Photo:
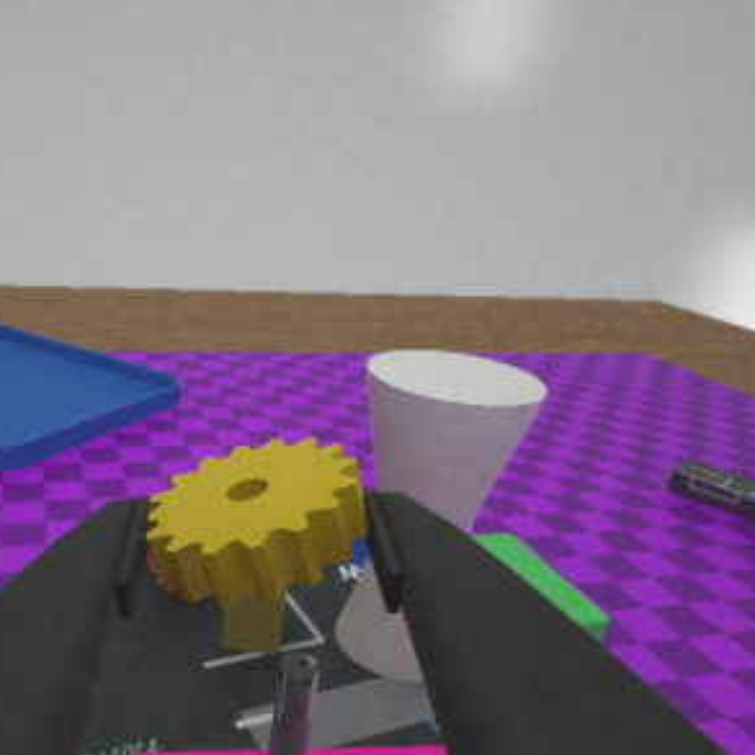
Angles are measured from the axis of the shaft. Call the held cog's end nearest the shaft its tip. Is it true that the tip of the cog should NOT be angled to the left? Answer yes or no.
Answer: no
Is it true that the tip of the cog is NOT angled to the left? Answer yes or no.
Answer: yes
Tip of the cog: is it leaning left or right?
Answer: Right.
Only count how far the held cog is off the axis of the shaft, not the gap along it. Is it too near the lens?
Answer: No
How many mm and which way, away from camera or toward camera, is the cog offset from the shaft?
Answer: 7 mm away from the camera.
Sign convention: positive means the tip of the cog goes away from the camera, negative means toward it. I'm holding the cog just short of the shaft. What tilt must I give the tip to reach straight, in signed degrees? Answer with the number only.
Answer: -3
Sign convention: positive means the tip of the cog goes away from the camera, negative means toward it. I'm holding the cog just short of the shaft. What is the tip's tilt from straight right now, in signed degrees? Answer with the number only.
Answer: 3
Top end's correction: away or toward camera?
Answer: away
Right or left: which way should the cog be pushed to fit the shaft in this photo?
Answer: It should be pushed to the right.
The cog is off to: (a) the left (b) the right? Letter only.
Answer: a
